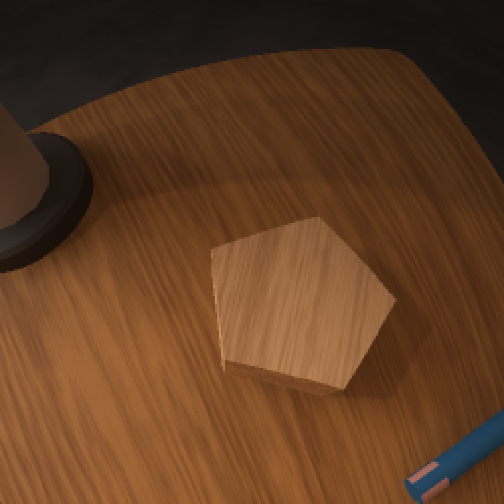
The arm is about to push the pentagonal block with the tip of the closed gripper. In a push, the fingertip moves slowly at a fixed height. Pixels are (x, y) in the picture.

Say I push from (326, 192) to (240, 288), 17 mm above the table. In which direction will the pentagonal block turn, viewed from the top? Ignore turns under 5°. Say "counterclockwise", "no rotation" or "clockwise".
counterclockwise
